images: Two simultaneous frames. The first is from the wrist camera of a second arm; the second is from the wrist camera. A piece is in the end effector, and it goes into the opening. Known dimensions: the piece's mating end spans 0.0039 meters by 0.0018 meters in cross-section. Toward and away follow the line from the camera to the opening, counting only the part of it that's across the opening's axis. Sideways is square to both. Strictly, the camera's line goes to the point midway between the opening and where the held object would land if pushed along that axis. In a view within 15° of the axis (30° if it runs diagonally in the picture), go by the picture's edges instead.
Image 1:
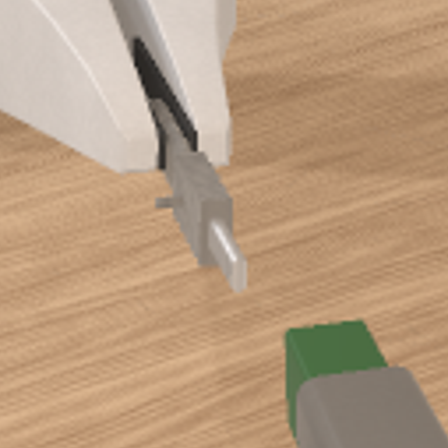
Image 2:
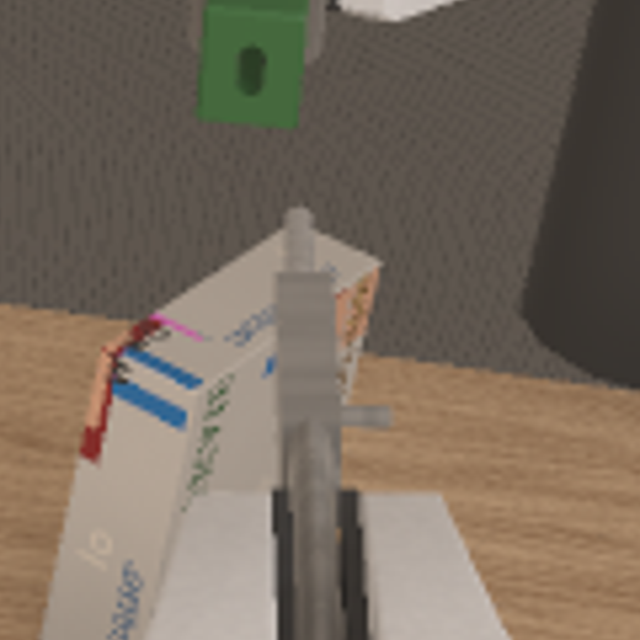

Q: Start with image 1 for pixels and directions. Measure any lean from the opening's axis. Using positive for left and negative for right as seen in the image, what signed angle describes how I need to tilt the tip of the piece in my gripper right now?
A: 3°
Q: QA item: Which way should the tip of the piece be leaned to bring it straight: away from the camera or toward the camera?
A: The tip should be leaned 2° toward the camera.
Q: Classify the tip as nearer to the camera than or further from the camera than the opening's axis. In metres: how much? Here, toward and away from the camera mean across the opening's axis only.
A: Nearer, 0.0020 m
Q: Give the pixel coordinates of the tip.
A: x=239, y=275
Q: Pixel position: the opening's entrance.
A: x=325, y=370
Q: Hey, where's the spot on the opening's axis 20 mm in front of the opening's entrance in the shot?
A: x=281, y=277
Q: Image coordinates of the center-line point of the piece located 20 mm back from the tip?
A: x=196, y=198
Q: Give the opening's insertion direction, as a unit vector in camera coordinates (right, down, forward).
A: [0.22, 0.20, -0.95]
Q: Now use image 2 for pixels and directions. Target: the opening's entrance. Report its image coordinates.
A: x=250, y=70
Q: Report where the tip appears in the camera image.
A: x=298, y=230
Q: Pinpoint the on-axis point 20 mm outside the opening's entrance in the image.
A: x=234, y=227
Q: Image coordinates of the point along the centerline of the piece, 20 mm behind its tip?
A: x=308, y=421
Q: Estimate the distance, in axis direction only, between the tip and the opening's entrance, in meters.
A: 0.0205 m
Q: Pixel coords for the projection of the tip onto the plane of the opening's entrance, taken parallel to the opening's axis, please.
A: x=309, y=70
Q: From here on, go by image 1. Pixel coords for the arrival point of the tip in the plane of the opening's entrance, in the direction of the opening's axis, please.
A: x=279, y=371
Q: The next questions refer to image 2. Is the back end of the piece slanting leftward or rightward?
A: It slants rightward.
